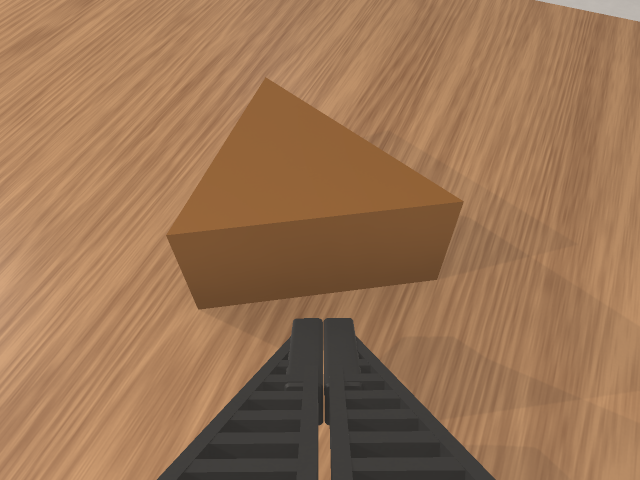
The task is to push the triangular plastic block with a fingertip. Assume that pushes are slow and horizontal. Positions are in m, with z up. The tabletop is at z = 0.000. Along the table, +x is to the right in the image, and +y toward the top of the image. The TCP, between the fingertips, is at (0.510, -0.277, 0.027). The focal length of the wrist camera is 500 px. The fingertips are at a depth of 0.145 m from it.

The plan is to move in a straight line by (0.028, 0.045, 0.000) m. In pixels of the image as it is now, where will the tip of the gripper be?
(405, 213)

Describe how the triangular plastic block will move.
It slides, and turns counterclockwise by about 20° (seen from above).

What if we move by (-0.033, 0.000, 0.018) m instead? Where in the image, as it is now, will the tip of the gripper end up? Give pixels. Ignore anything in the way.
(197, 304)

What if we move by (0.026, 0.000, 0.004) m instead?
(414, 328)
